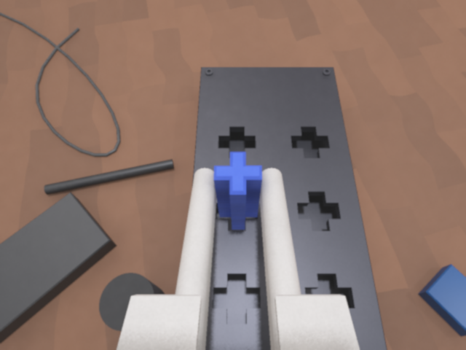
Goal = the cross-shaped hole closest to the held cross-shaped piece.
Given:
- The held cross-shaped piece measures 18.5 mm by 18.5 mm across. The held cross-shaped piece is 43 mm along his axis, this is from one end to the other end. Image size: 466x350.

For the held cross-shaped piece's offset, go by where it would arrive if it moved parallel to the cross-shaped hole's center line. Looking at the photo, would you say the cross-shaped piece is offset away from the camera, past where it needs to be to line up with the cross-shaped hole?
No
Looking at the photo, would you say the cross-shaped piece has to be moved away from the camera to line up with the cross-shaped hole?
Yes
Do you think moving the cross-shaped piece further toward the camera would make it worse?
Yes
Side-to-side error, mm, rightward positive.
0.8 mm
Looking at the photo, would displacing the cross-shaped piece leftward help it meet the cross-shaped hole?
Yes
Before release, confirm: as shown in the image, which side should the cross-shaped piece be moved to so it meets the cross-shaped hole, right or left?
Left
